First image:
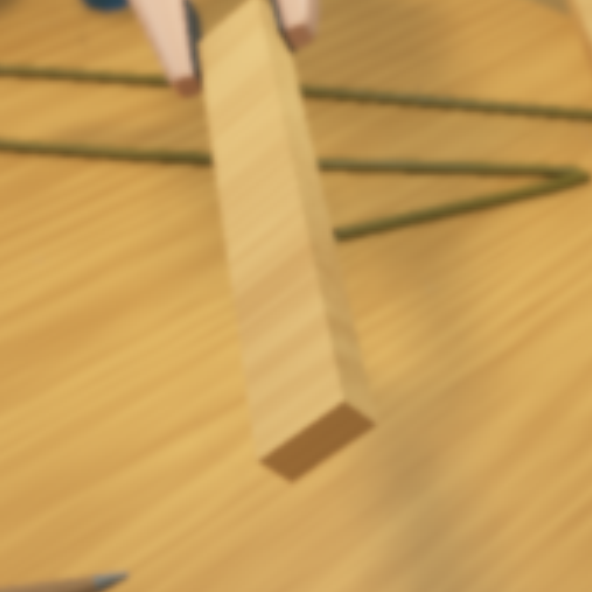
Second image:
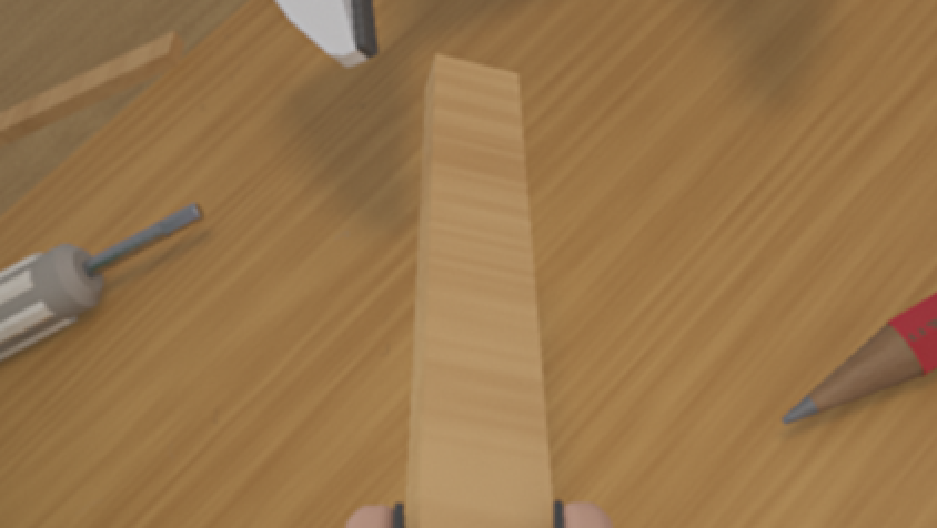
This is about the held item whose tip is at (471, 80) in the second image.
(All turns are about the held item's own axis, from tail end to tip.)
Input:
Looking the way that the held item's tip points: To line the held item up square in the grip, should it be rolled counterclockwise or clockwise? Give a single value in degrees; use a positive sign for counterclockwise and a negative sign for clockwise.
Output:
17

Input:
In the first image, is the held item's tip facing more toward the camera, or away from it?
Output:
Toward
